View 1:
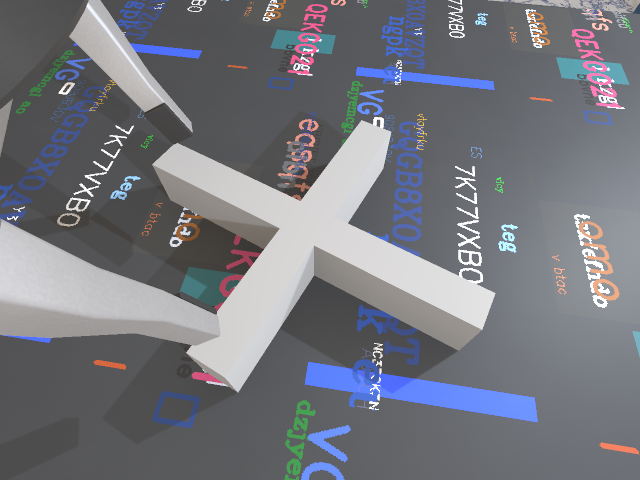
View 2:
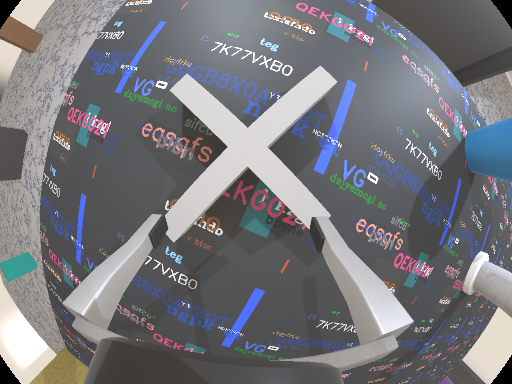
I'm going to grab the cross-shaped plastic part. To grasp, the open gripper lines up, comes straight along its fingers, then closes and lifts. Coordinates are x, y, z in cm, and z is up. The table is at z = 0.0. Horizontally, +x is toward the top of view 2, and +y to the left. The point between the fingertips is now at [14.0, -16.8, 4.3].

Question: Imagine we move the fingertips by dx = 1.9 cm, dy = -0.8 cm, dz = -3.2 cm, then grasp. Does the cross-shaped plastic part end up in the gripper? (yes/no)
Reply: no
